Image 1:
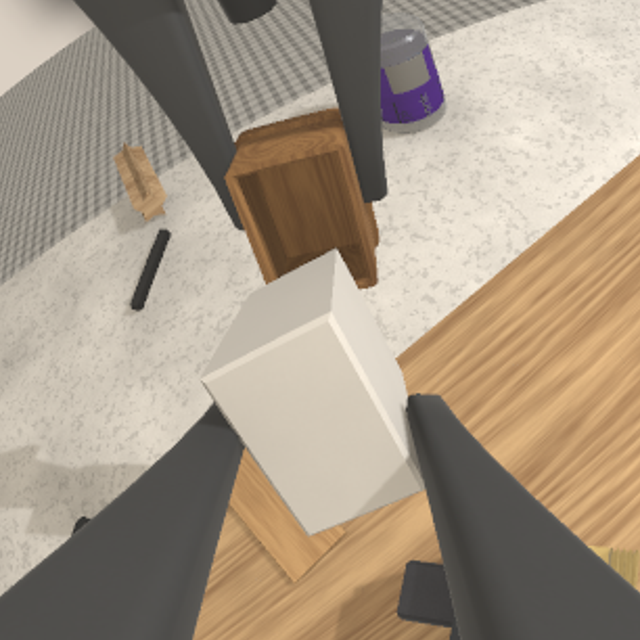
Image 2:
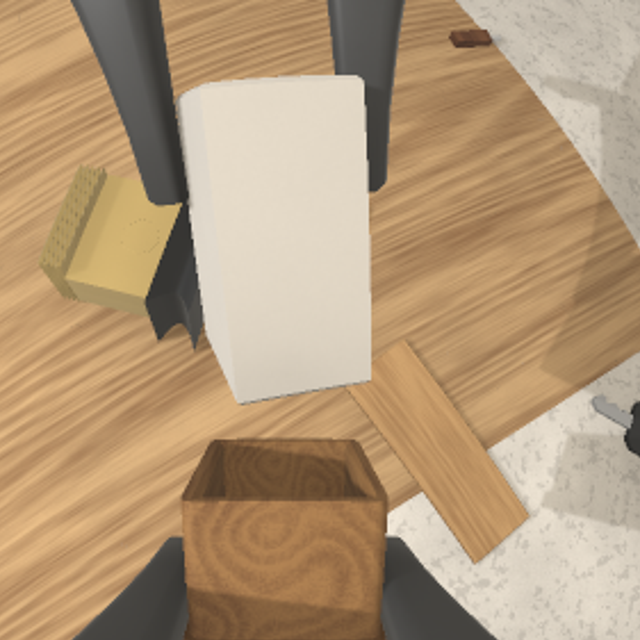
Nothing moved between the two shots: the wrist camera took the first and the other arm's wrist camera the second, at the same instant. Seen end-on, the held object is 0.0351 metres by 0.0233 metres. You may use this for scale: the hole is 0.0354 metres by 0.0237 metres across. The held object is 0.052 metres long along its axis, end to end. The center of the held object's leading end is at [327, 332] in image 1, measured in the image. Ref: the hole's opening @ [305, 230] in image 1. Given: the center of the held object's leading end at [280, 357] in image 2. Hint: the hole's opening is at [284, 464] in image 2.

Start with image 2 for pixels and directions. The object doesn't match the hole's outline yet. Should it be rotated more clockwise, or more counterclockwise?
It should be rotated more clockwise.
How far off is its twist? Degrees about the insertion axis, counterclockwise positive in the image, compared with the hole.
+14
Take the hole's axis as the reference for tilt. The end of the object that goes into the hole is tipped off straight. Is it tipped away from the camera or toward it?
away
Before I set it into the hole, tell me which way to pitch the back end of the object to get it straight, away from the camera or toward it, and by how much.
Away from the camera by 19°
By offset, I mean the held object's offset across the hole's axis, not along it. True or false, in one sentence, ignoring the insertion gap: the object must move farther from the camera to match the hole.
False, it must not move farther from the camera.
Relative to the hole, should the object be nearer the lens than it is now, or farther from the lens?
Nearer
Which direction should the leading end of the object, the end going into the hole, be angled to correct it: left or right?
left
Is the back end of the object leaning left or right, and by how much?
Left, 4°
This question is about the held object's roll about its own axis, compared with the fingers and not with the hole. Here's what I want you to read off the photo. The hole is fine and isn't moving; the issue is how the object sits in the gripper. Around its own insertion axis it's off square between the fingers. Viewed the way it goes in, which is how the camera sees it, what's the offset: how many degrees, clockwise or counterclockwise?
29 degrees counterclockwise
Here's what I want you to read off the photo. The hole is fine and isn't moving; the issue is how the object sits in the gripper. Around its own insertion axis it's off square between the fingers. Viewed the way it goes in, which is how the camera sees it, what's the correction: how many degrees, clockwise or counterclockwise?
29 degrees clockwise
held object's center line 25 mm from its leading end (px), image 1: [324, 373]
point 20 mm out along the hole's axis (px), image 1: [300, 274]
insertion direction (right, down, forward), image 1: [0.02, -0.72, 0.69]
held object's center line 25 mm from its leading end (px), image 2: [269, 230]
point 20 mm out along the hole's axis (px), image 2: [284, 342]
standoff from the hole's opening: 16 mm
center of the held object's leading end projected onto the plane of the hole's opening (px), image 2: [280, 439]
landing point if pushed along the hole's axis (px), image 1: [329, 294]
